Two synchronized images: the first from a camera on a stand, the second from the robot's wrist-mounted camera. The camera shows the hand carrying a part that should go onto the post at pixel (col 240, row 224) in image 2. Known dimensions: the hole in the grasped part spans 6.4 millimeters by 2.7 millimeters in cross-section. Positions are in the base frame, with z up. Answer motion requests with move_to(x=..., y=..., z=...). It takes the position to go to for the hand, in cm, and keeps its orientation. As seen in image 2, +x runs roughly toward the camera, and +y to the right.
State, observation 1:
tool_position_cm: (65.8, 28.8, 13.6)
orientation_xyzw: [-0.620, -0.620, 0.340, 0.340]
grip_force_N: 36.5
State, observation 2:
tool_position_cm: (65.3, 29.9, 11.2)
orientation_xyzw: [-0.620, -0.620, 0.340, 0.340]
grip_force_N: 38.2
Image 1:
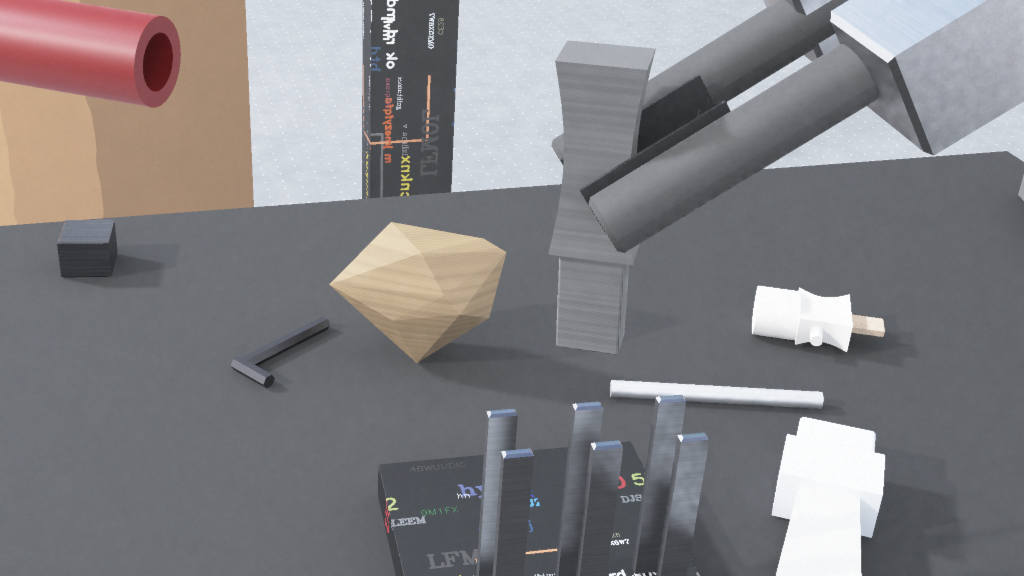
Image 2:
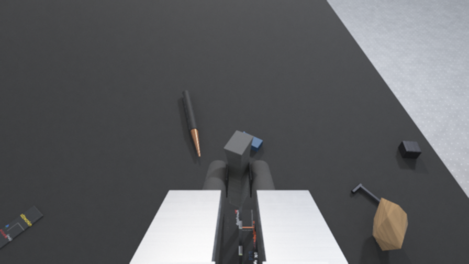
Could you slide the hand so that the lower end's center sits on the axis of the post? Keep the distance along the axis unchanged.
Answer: move_to(x=65.9, y=30.0, z=11.2)

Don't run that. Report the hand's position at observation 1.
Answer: (65.8, 28.8, 13.6)

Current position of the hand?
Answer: (65.3, 29.9, 11.2)
